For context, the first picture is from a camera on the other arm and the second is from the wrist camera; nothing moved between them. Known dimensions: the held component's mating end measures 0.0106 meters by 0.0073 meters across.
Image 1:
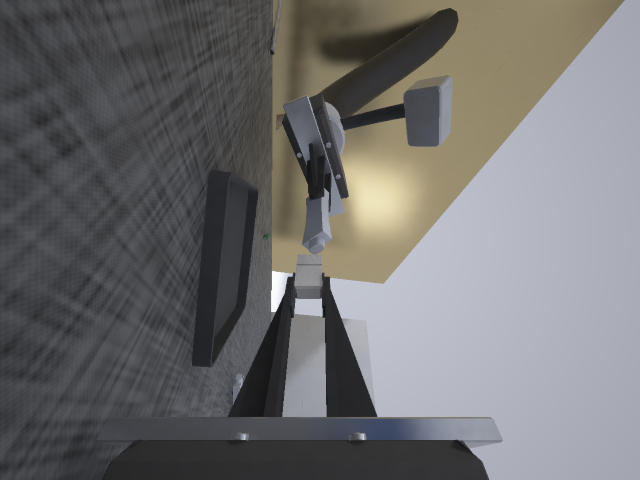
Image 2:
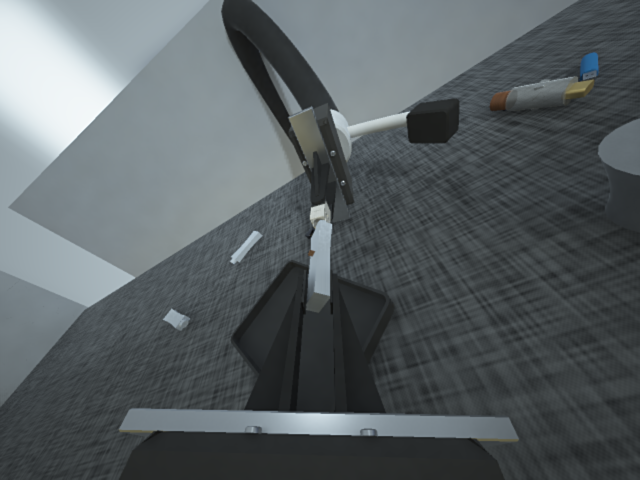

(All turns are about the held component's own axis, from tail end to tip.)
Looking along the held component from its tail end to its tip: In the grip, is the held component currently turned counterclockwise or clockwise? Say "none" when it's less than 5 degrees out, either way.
Clockwise
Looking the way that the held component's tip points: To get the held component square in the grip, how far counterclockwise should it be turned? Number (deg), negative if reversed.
22.4
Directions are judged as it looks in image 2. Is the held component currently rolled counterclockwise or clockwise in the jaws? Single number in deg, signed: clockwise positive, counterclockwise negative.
22.4
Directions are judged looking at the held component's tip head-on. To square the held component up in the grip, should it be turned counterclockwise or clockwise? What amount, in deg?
Clockwise, 22.4 degrees
